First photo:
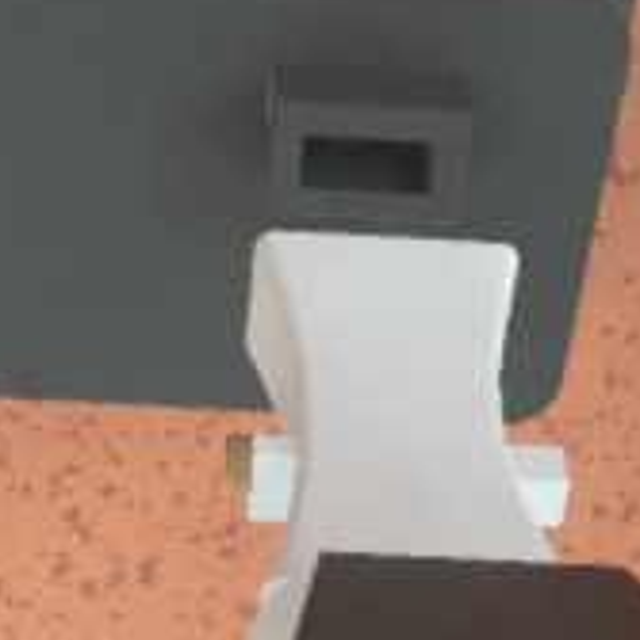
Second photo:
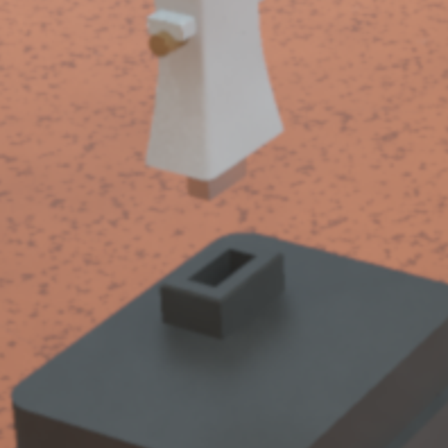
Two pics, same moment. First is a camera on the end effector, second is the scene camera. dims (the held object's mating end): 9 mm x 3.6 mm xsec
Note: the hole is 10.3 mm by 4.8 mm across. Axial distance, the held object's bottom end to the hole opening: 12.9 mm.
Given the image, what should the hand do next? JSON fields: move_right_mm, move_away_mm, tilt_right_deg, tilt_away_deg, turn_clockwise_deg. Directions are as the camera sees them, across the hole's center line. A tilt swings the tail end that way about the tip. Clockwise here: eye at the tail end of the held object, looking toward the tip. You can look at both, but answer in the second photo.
{"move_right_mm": 0.0, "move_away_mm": 0.0, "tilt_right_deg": 0, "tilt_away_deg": 0, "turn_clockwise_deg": 0}
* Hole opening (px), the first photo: (366, 165)
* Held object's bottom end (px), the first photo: (375, 255)
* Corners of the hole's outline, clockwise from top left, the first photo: (304, 134), (435, 142), (427, 195), (298, 188)
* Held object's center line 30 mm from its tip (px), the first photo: (400, 514)
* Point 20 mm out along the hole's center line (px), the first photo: (380, 309)
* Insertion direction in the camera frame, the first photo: [0.00, -0.64, 0.77]
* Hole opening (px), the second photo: (222, 267)
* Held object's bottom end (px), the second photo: (217, 186)
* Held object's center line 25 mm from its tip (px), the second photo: (208, 19)
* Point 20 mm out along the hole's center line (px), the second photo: (215, 139)
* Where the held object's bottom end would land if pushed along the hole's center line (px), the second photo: (222, 267)
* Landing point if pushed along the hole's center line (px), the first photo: (366, 165)
